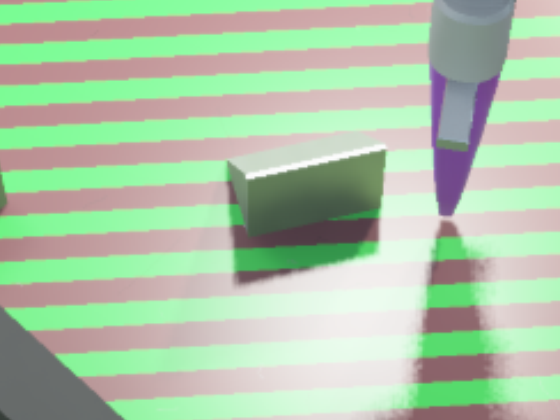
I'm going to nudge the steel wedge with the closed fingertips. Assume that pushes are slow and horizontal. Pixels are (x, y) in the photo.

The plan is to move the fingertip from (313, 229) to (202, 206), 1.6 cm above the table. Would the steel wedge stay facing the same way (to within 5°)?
No.
